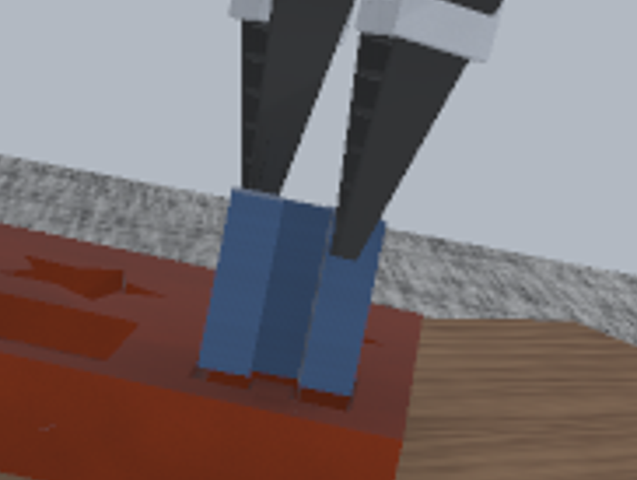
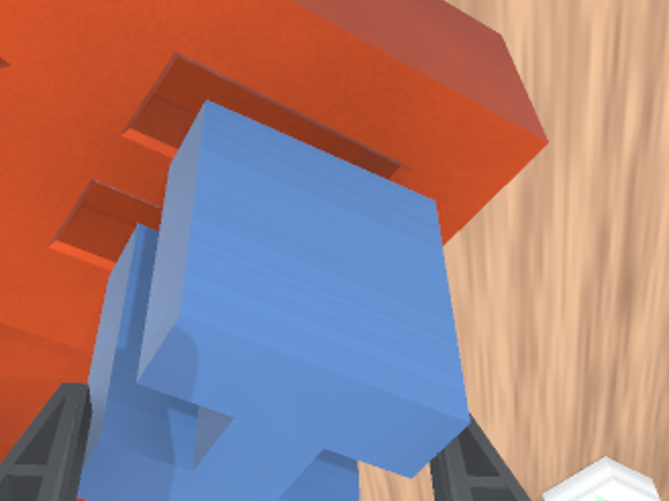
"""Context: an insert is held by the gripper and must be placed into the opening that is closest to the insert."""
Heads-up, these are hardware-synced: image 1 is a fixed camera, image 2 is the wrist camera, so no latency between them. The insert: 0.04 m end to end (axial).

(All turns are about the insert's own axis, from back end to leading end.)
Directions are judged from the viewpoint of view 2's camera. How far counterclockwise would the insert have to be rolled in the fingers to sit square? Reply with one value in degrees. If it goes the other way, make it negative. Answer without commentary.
26
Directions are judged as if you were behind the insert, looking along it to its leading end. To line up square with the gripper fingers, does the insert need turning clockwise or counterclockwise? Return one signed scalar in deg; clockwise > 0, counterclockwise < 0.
-26
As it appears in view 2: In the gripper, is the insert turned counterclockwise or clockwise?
clockwise
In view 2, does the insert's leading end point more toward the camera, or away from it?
away
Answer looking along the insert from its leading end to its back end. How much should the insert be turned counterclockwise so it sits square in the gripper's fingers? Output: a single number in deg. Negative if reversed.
-26
